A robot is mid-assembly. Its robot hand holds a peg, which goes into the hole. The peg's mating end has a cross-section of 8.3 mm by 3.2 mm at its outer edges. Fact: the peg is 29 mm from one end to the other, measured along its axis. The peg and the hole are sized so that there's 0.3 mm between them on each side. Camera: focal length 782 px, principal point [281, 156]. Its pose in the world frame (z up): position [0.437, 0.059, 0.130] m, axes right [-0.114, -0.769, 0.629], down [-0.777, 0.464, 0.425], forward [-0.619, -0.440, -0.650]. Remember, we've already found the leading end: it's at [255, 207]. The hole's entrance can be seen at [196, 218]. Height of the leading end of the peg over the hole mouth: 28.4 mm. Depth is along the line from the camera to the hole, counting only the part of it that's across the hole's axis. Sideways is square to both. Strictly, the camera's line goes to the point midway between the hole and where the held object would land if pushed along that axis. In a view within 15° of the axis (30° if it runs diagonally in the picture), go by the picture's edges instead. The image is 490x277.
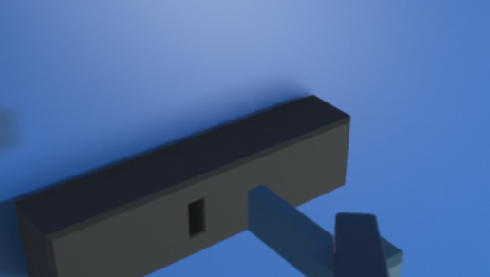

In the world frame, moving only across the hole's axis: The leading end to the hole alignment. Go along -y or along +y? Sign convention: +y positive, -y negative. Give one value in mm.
-2.1
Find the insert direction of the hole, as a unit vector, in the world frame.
[0.00, 0.00, -1.00]
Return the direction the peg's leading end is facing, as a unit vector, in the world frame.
[0.00, 0.00, -1.00]
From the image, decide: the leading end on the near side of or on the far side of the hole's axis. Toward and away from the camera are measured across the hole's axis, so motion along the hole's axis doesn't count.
Near side
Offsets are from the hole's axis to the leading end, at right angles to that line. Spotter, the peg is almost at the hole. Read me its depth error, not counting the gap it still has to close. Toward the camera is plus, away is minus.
+21.1 mm
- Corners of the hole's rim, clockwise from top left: [188, 205], [203, 198], [204, 231], [190, 238]
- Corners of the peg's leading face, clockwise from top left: [247, 190], [262, 184], [262, 223], [247, 229]
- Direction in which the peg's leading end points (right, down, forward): [-0.63, -0.43, 0.65]
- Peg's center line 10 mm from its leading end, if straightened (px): [292, 235]
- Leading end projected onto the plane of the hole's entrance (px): [167, 139]
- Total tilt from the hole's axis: 0°
